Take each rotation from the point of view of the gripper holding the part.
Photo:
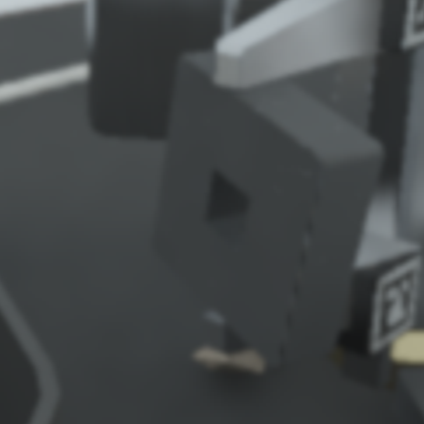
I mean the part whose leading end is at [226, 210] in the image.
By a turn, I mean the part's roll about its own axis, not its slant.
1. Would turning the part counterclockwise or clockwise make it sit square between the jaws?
Clockwise
